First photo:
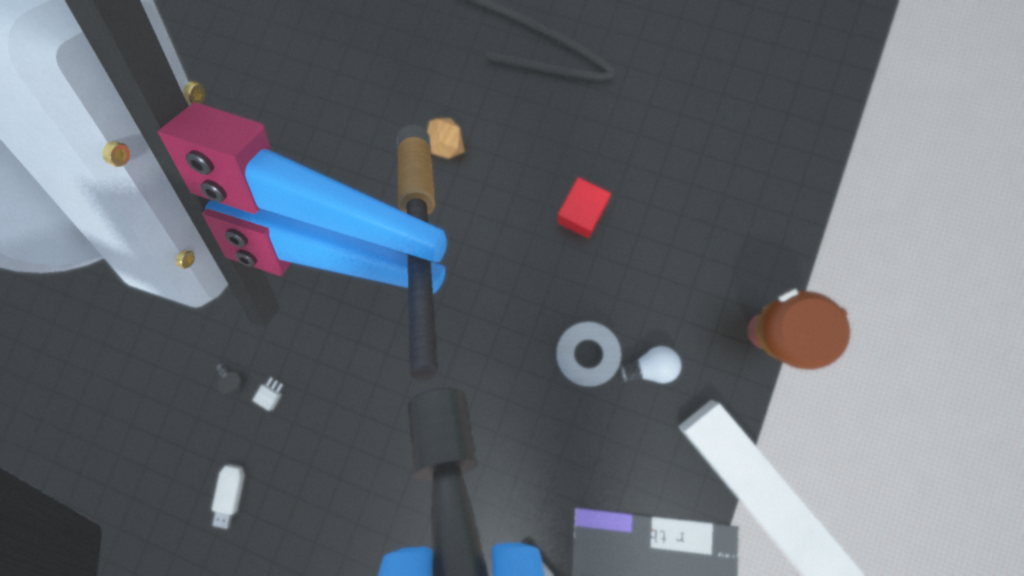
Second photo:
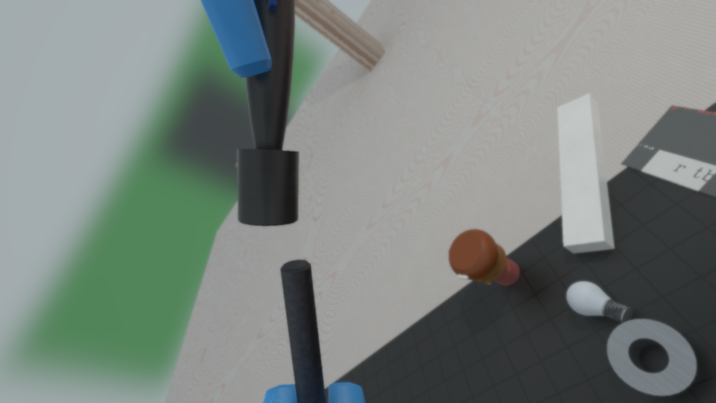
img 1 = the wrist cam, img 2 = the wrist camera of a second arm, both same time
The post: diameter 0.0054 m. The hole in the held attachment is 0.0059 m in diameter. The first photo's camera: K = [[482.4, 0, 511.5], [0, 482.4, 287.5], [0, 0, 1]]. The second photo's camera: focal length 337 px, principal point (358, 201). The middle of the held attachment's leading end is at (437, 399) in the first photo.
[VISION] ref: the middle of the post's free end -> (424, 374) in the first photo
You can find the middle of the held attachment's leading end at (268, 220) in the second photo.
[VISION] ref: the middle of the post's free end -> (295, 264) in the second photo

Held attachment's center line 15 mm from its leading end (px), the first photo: (448, 487)
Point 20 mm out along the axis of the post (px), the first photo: (428, 478)
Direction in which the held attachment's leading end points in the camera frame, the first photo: [-0.21, -0.81, 0.55]
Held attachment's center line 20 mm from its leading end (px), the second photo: (268, 104)
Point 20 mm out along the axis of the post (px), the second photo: (281, 150)
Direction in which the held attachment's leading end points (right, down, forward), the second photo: [-0.03, 0.99, 0.12]
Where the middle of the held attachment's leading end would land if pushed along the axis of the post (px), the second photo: (274, 262)
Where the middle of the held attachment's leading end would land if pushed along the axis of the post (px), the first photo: (434, 362)
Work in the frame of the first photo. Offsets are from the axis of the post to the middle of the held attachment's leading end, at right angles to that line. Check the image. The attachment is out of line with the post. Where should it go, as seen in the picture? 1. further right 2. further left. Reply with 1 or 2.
2
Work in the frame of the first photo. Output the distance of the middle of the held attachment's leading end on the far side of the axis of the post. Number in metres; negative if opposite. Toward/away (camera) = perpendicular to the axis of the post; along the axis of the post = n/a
-0.0039
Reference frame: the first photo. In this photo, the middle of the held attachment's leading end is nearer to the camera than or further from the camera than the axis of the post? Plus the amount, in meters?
Nearer, 0.0039 m
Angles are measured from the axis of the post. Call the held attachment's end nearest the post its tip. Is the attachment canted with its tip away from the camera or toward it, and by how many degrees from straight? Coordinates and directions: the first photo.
Tip toward the camera, 7°
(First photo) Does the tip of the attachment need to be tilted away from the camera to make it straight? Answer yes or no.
yes
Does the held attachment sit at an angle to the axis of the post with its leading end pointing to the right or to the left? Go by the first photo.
Left
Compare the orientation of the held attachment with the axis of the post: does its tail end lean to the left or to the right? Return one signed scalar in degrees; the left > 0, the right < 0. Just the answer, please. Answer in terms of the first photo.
-4
